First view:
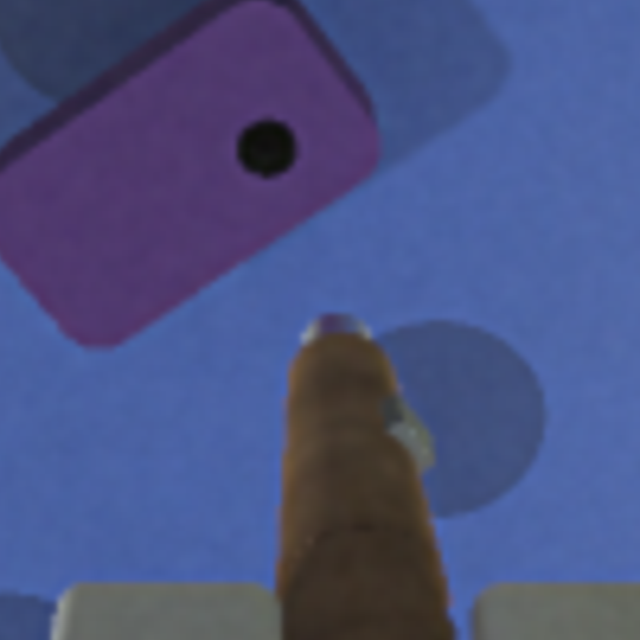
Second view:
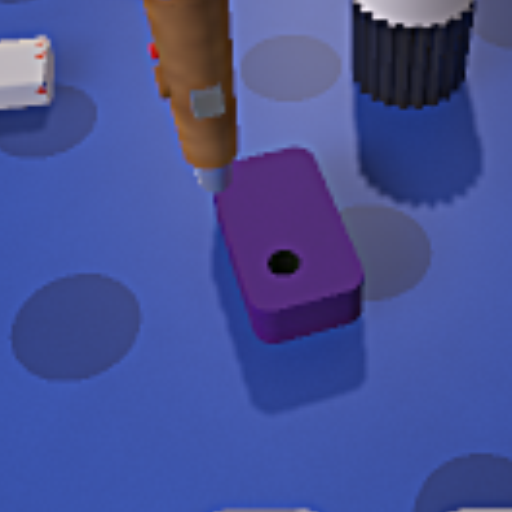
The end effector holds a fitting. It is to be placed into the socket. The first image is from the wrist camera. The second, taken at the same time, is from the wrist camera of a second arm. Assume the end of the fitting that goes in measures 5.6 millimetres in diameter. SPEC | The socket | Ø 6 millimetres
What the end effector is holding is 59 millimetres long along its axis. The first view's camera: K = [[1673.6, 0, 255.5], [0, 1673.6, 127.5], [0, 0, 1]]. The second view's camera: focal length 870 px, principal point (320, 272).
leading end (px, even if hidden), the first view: (337, 339)
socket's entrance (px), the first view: (267, 148)
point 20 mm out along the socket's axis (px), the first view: (269, 230)
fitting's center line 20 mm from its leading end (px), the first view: (349, 465)
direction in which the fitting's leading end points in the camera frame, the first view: [0.00, -0.33, 0.94]
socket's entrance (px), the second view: (284, 262)
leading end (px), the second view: (216, 181)
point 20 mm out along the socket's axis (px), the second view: (277, 187)
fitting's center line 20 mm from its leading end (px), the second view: (199, 81)
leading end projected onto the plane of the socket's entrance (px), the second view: (231, 276)
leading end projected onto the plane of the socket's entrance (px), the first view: (325, 225)
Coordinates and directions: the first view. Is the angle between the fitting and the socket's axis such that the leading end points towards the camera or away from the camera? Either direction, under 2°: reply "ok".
ok
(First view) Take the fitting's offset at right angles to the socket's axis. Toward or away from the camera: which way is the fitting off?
Away from the camera
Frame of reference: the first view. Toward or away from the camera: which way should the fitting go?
Toward the camera
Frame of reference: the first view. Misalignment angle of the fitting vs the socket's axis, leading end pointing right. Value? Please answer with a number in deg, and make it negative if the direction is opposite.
0
